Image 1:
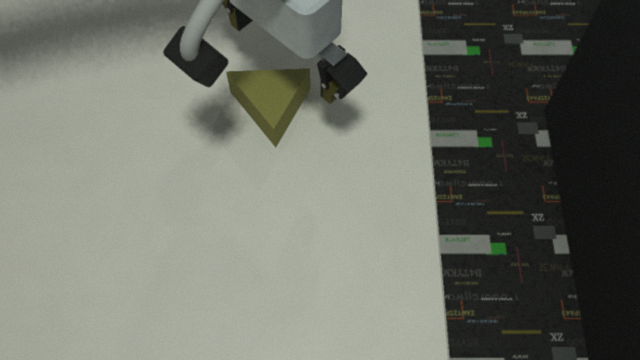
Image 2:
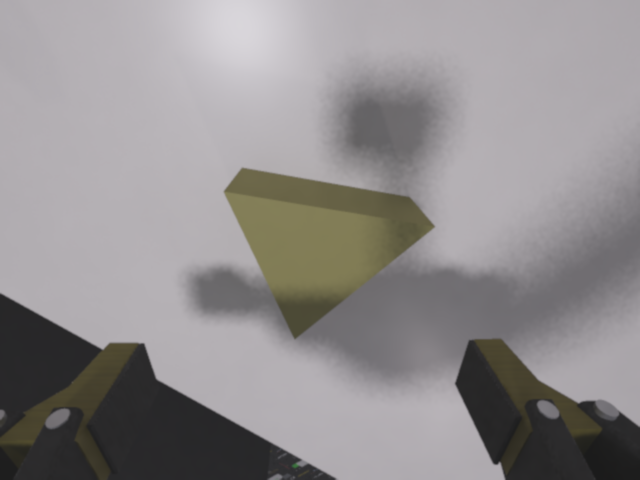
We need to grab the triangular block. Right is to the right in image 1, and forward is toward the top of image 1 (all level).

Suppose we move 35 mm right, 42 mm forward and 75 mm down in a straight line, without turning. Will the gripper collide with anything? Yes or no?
Yes
